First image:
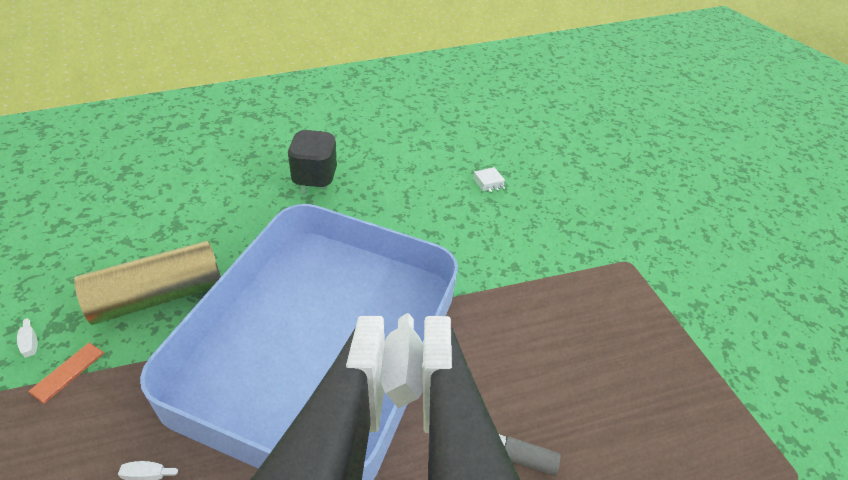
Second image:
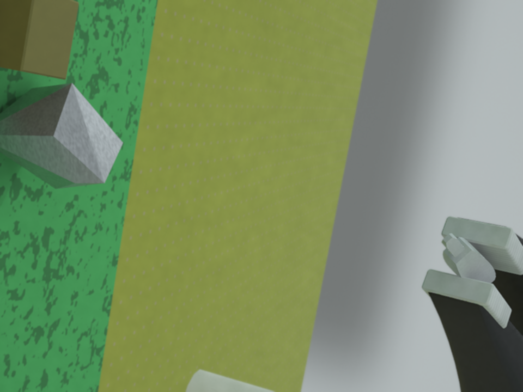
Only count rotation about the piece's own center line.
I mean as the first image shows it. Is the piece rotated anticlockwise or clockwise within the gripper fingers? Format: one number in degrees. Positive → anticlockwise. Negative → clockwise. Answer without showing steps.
31.4
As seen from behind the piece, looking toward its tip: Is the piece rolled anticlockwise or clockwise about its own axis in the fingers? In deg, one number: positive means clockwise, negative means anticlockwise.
-31.4
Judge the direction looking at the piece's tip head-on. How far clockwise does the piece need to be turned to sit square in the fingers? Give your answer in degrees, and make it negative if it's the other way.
-31.4
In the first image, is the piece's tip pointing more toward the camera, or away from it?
Away
